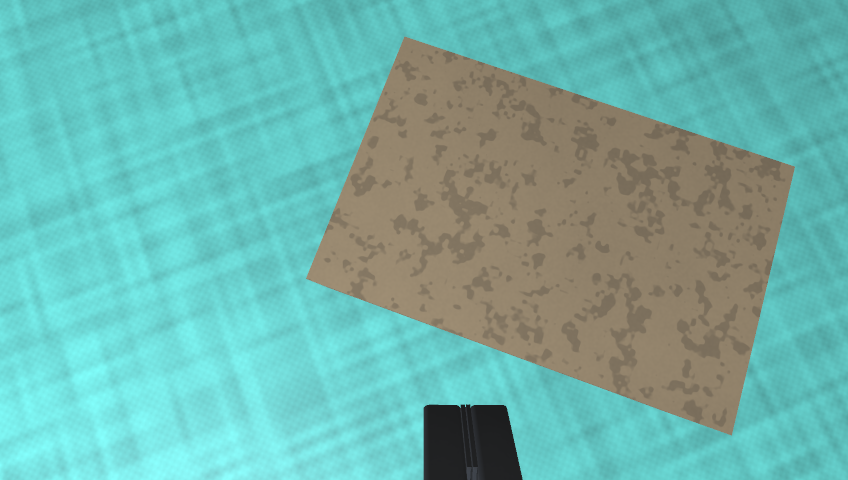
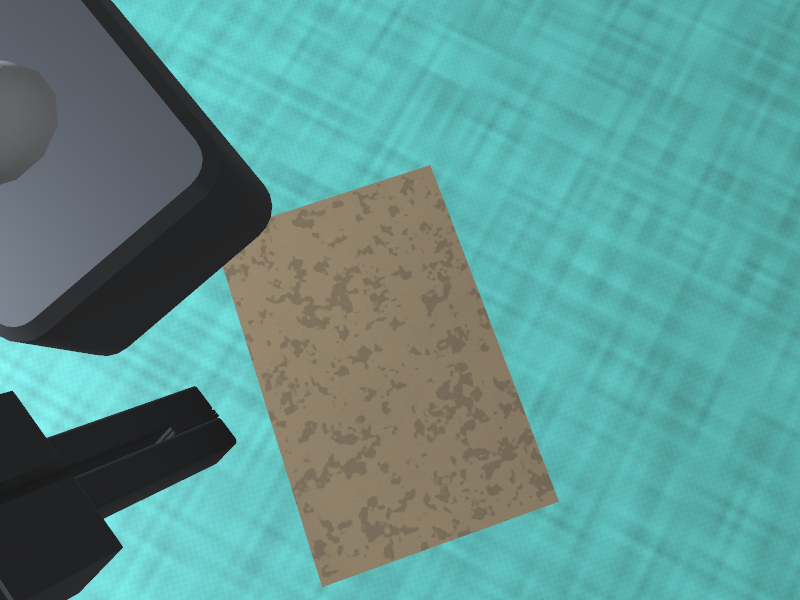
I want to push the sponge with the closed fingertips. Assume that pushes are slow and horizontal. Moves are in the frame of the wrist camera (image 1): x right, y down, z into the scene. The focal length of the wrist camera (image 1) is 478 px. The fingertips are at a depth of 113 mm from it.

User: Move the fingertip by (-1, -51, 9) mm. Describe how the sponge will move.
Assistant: It slides, and turns clockwise by about 30° (seen from above).

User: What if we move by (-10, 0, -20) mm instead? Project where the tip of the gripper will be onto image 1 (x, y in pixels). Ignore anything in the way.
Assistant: (420, 460)

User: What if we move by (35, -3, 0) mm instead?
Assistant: (612, 408)
